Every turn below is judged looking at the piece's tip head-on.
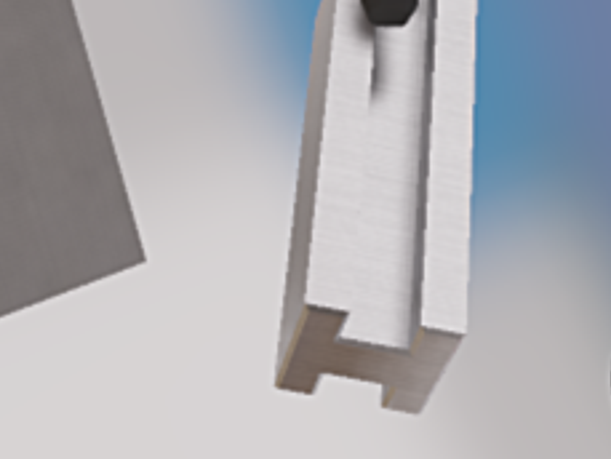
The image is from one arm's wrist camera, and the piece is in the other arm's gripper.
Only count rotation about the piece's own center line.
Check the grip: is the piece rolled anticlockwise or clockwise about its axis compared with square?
Clockwise
